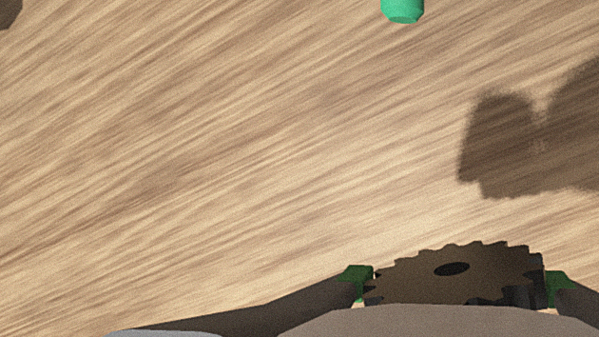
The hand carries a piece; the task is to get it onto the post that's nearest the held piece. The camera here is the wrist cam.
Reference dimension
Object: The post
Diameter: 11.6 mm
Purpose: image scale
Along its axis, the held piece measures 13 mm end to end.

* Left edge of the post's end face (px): [388, 19]
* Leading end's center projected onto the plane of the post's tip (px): [462, 19]
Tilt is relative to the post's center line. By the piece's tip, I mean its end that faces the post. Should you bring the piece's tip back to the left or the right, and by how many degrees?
The right, 12°
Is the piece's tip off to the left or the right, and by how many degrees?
The left, 12°
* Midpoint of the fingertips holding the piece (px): [455, 276]
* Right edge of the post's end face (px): [416, 21]
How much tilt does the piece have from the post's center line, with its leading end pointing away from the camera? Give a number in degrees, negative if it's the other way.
+3
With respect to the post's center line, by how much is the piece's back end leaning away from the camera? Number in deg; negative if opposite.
-3
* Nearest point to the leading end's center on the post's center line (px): [402, 262]
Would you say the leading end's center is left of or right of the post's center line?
Right
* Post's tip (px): [402, 20]
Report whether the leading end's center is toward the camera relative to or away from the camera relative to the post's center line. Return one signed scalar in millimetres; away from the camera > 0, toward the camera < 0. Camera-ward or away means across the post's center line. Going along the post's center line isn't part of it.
-4.8
